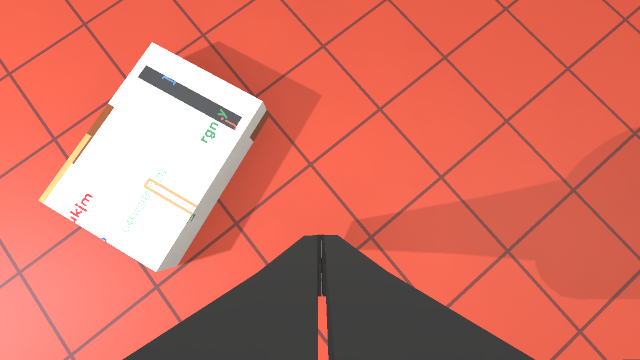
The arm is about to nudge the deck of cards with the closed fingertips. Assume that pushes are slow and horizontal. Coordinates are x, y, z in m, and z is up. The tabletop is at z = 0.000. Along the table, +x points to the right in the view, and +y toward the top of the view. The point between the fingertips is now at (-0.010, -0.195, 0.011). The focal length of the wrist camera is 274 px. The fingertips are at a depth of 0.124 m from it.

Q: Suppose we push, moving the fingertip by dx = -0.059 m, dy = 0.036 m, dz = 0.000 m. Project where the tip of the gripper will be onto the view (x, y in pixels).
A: (195, 169)

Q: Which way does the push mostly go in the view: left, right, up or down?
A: left

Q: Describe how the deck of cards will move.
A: It slides along with almost no turn.
